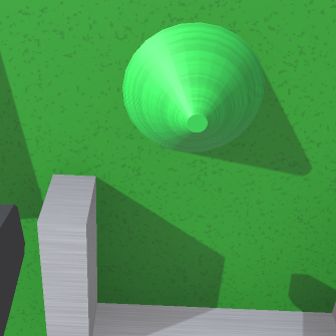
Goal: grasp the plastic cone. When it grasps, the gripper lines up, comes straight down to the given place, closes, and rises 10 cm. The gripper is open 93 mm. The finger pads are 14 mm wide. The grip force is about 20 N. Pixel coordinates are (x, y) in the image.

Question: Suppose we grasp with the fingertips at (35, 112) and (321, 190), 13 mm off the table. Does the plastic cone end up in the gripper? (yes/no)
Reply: no
